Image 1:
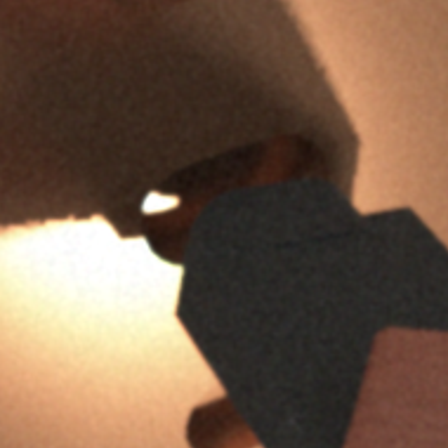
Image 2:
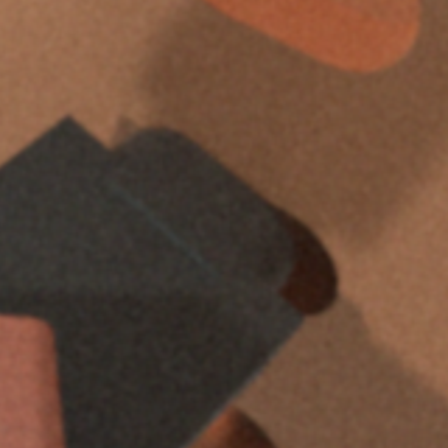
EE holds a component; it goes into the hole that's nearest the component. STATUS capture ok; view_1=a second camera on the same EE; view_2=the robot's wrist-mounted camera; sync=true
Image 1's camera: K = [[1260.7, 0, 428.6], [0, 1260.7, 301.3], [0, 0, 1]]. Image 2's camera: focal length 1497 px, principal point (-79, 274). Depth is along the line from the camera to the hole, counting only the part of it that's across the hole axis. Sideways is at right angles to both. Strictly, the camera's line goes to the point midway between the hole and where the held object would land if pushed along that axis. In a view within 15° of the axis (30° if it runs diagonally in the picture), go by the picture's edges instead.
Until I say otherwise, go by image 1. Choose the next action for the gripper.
Swing the component's tail end 6.1° toward the viewer, pivoting on its tip. Turn it 14.6° anticlockwise, as seen from its tail end. Shift the component 3.8 mm toward the viewer. Then guide it straight in.
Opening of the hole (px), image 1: (238, 201)
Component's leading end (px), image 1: (265, 220)
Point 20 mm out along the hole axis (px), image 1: (329, 308)
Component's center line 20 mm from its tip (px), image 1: (362, 342)
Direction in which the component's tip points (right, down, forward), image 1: [-0.54, -0.63, 0.56]
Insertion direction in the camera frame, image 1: [-0.53, -0.55, 0.65]
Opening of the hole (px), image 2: (233, 235)
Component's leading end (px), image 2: (208, 205)
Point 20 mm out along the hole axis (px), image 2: (98, 379)
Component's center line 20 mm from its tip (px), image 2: (68, 329)
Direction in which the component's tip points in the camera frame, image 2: [0.67, -0.52, 0.53]
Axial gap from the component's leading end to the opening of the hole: 0.8 mm
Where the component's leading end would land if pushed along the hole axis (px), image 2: (213, 200)
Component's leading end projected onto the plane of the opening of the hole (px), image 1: (262, 216)

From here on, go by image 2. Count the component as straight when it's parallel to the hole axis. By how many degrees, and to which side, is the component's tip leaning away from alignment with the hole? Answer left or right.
3.2 degrees, right

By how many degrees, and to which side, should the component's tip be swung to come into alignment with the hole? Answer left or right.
3.2 degrees, left
